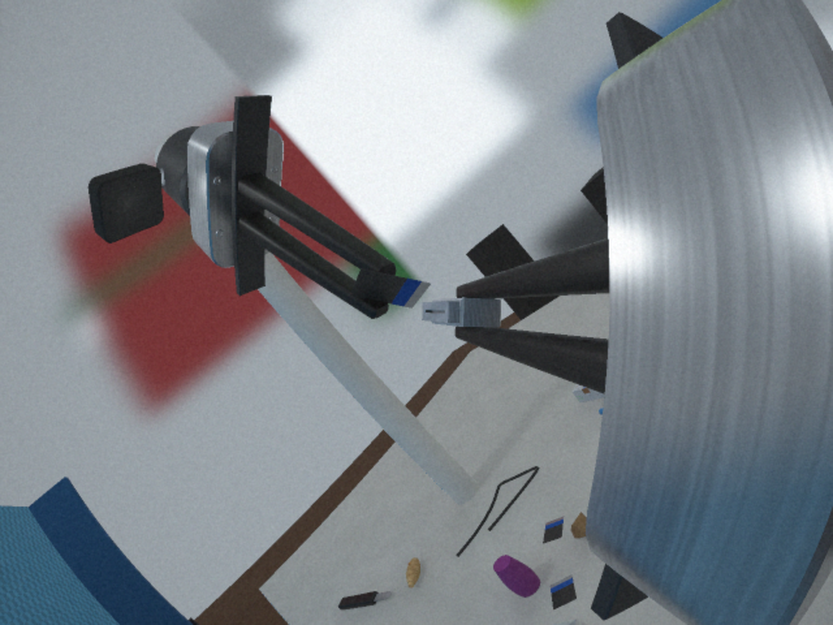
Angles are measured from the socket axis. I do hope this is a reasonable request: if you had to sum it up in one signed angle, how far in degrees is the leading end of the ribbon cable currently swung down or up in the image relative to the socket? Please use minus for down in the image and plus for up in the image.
-9°
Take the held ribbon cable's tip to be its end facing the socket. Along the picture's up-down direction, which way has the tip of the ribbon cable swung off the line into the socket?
Downward
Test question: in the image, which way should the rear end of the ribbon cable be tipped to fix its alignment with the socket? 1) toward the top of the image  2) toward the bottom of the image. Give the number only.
2
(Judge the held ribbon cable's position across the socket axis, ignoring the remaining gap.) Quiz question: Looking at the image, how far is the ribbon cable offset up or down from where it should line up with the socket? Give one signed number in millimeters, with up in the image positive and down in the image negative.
+6.3 mm
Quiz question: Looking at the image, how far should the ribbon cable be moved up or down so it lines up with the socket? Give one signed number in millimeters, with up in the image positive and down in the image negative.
-6.3 mm
